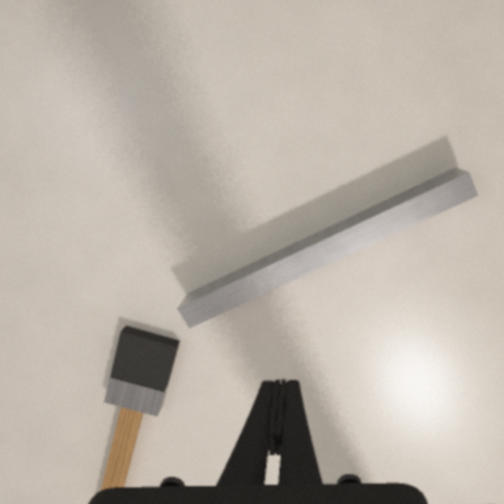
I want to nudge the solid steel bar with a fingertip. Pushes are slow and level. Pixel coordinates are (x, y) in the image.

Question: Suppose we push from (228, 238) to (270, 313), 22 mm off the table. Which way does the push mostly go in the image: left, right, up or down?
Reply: down

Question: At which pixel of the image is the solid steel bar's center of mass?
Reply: (322, 248)

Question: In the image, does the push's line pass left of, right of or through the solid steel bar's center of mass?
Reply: Left of it

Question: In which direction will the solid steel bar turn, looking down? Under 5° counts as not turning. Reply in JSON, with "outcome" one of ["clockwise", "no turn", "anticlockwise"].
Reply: {"outcome": "anticlockwise"}
